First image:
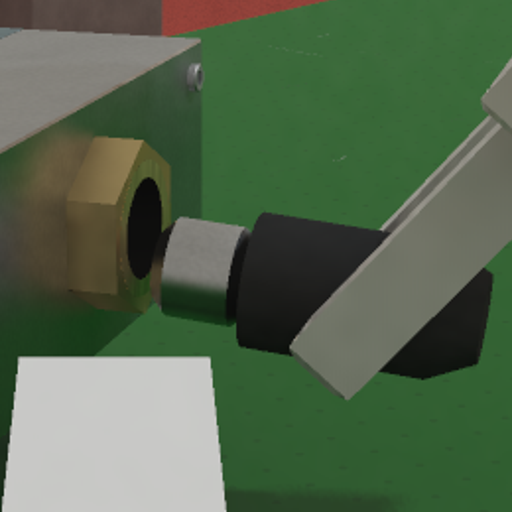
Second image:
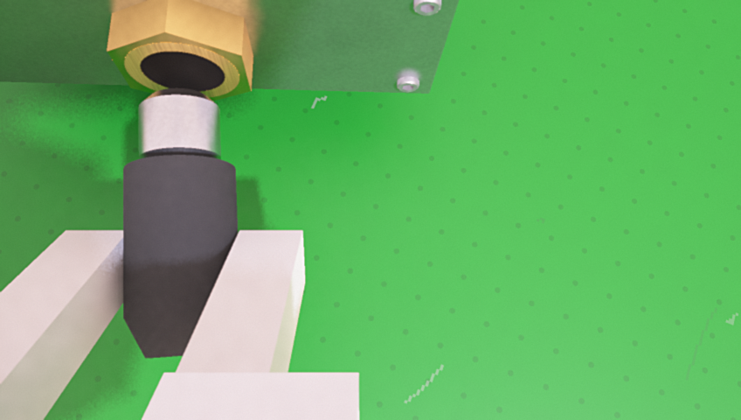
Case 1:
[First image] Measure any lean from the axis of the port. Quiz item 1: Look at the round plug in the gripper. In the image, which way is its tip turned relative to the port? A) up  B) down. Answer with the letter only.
A

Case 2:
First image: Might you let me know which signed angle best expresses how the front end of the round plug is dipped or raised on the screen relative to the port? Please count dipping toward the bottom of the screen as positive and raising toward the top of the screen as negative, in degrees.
-4°

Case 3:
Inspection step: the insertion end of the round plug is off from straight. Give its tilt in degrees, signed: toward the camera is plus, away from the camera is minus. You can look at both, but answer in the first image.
6°

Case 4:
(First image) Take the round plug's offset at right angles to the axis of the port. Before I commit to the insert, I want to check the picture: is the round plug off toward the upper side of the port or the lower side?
It's off toward the lower side in the picture.

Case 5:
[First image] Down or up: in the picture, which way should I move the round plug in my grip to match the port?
up

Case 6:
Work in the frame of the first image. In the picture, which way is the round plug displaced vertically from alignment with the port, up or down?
Down
